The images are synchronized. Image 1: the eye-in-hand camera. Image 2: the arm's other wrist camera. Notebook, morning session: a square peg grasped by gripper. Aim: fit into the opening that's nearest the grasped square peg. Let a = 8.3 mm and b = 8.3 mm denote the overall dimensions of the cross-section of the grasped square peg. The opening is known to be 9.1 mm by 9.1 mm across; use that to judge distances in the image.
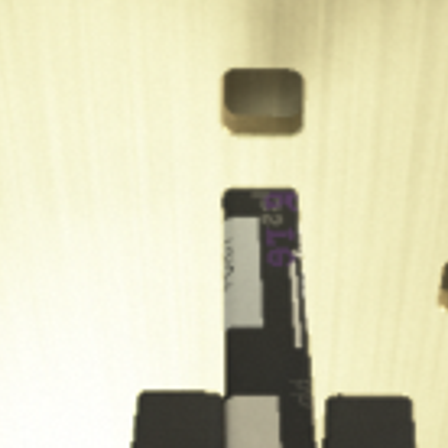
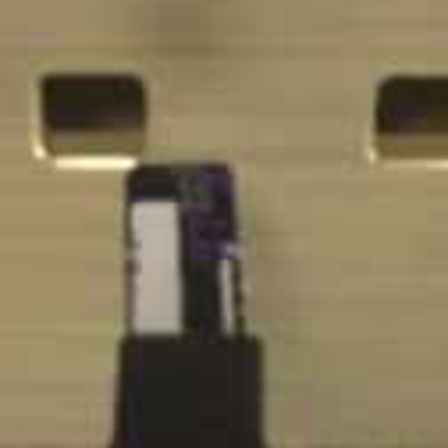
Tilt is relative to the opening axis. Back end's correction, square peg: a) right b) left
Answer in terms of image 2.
b
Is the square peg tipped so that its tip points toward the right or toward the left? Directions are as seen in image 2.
Its tip points toward the left.
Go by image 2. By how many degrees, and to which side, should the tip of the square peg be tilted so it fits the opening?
2° to the right
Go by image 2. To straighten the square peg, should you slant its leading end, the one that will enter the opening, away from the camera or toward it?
toward
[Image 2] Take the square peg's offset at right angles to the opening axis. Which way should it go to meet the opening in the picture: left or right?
Left
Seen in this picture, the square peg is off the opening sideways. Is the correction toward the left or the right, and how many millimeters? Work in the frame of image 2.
Toward the left, 7.4 mm
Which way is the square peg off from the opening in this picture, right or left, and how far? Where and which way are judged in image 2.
Right, 7.4 mm
